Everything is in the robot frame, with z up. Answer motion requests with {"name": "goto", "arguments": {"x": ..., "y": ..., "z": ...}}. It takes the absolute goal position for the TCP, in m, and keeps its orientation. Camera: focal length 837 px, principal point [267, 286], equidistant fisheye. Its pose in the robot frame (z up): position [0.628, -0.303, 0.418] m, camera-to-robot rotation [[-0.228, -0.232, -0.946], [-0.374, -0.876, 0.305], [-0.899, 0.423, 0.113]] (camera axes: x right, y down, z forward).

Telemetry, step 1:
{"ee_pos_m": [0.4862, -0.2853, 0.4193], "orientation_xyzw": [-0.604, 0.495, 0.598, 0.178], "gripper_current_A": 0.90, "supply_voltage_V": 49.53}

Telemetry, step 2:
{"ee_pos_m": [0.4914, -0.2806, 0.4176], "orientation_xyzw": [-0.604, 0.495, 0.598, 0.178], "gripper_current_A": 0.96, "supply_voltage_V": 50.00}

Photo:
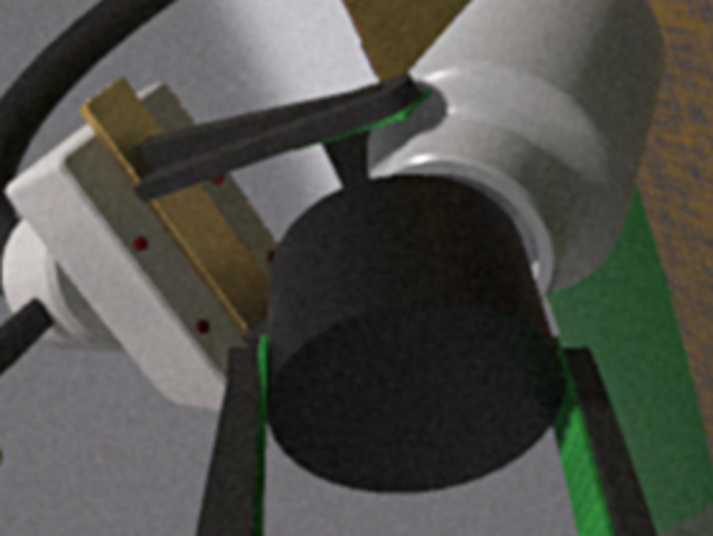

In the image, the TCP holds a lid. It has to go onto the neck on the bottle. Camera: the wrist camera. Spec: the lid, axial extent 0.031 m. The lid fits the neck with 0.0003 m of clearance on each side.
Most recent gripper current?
0.96 A

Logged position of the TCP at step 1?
[0.4862, -0.2853, 0.4193]

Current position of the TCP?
[0.4914, -0.2806, 0.4176]

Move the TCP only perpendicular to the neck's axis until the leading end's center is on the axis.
{"name": "goto", "arguments": {"x": 0.4868, "y": -0.2866, "z": 0.4165}}
